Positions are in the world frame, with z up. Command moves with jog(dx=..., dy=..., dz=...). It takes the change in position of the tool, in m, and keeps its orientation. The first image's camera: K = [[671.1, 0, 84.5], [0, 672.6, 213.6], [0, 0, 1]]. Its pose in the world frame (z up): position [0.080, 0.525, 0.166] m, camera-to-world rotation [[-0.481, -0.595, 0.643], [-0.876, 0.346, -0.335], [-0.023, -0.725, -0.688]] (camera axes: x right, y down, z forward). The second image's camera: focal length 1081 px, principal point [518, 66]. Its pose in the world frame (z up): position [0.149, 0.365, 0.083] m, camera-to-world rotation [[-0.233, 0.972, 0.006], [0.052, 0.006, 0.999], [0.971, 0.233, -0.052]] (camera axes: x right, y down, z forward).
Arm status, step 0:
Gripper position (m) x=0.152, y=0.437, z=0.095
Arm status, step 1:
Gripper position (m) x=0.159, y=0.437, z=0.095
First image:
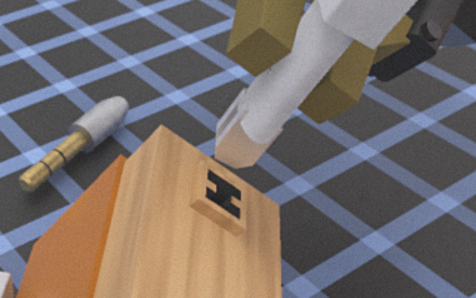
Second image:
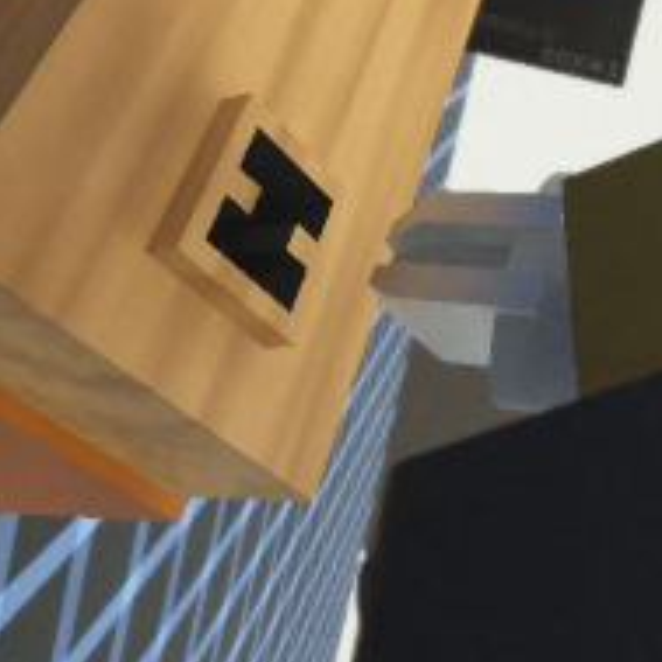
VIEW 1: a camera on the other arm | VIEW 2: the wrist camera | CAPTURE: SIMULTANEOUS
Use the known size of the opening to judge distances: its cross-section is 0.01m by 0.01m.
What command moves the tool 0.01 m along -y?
jog(dx=0.000, dy=-0.010, dz=0.000)
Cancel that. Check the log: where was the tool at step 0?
x=0.152, y=0.437, z=0.095
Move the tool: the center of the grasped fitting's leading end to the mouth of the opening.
jog(dx=-0.002, dy=0.000, dz=-0.010)
